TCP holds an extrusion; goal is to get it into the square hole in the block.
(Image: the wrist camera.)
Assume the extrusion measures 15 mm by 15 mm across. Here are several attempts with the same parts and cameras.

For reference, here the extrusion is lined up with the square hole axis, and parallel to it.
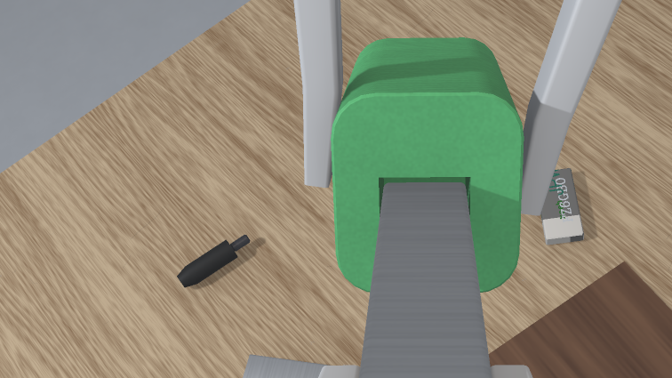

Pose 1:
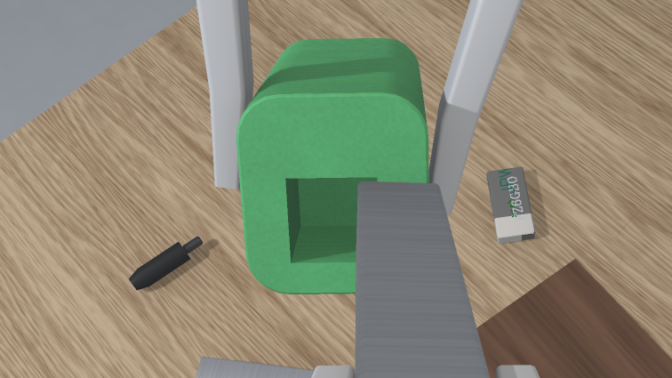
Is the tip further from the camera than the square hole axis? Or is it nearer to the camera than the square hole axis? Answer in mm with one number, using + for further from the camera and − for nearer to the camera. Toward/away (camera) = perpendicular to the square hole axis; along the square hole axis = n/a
-1.5

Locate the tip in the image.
(397, 221)

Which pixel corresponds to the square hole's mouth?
(333, 220)

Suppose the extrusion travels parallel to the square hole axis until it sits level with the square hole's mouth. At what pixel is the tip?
(397, 219)

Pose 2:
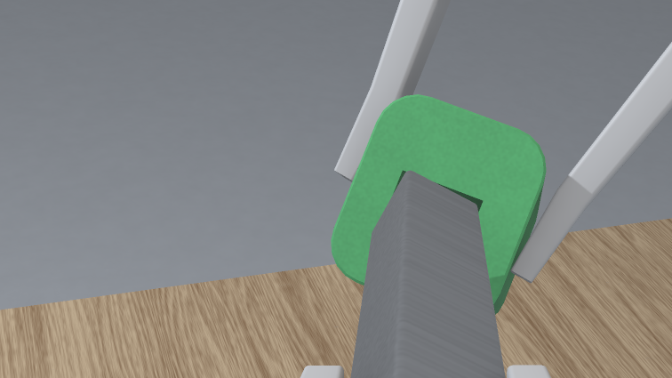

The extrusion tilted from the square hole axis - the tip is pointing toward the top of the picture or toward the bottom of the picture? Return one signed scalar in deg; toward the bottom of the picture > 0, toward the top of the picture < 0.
-27

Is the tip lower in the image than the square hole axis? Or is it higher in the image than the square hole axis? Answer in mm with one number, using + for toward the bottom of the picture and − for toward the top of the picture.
-0.1

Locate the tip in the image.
(424, 221)

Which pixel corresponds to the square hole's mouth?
(426, 225)

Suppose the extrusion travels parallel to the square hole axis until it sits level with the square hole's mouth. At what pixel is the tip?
(427, 225)

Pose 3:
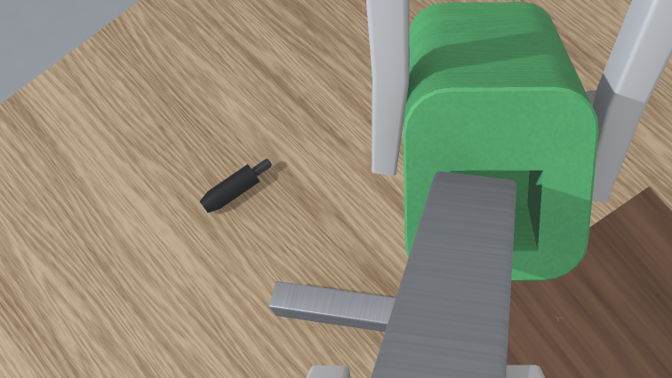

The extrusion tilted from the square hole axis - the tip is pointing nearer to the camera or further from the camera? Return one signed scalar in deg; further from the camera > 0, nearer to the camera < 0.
6

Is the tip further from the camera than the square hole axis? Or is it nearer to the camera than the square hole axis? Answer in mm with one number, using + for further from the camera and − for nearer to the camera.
-1.0

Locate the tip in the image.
(471, 214)

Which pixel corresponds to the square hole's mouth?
(495, 211)

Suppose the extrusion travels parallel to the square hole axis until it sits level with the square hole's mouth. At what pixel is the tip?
(470, 210)

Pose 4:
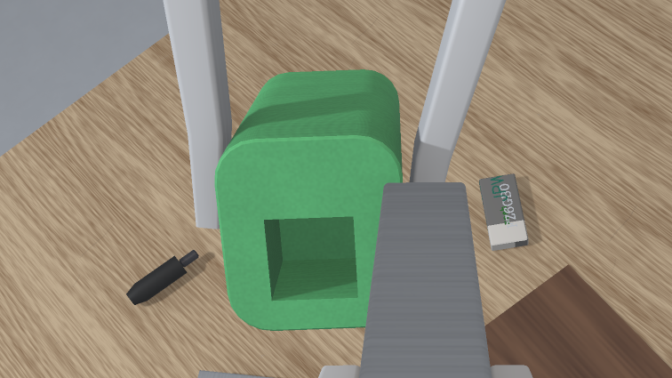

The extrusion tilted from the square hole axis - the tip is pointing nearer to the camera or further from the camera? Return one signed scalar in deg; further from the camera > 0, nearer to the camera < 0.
0

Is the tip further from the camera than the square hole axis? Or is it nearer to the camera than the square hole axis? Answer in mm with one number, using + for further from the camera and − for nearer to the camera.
-9.8

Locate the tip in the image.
(424, 221)

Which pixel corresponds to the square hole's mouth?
(311, 259)

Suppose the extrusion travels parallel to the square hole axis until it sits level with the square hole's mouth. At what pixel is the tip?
(424, 217)
